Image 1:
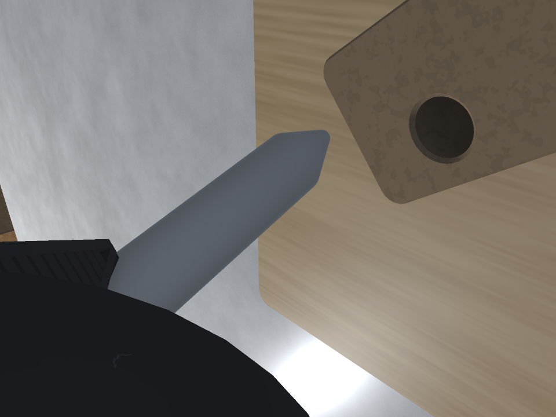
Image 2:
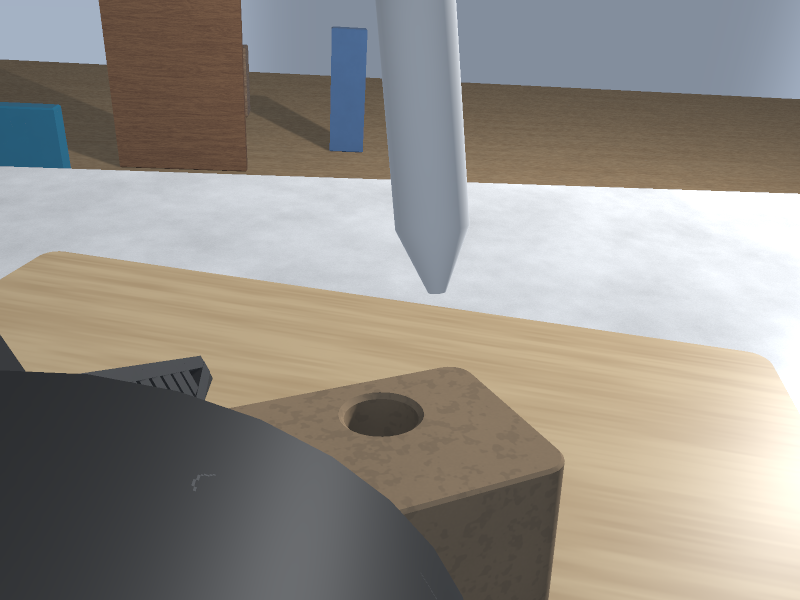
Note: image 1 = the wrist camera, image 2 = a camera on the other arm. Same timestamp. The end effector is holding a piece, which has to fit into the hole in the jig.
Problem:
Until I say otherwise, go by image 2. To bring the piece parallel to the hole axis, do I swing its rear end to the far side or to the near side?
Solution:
near side

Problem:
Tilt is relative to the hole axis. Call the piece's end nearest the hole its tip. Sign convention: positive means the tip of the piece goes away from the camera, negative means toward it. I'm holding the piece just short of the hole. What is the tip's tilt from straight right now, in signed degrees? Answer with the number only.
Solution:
-7.0

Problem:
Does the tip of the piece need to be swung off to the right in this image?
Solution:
No.

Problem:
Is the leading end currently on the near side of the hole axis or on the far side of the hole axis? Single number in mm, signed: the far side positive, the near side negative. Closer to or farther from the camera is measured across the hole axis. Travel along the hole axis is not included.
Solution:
-10.4

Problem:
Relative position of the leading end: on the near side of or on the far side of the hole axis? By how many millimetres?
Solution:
10.4 mm to the near side

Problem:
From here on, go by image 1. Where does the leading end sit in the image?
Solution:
[323, 136]

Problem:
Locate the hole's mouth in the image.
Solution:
[441, 129]

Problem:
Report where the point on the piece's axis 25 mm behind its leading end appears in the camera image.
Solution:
[272, 178]

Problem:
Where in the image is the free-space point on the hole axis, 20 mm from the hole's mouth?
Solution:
[407, 150]

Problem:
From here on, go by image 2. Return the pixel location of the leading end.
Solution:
[436, 291]

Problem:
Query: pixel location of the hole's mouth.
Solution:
[381, 413]

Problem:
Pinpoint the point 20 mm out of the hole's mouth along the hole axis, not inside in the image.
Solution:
[381, 347]

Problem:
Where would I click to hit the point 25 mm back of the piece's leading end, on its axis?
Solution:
[429, 188]

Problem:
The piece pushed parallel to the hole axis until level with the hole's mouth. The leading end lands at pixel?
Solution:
[431, 434]

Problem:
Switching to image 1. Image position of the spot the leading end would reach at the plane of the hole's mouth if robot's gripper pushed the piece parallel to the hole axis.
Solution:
[401, 97]

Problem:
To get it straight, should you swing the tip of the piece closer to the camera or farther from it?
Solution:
closer

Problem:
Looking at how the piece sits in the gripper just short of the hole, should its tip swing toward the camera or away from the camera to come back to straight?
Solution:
Its tip should swing 2.0° toward the camera.
